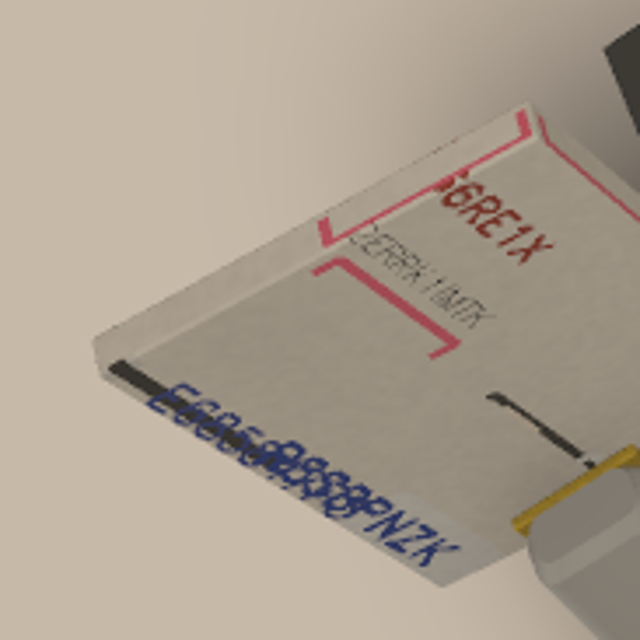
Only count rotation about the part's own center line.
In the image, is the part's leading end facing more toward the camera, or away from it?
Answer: toward
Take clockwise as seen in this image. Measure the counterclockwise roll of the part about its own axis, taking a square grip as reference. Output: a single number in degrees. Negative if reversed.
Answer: -5
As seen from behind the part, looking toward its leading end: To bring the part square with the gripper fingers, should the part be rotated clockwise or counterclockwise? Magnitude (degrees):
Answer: clockwise, 5°
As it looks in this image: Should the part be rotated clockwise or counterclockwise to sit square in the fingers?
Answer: counterclockwise
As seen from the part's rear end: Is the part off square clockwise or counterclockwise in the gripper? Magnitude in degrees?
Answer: counterclockwise, 5°
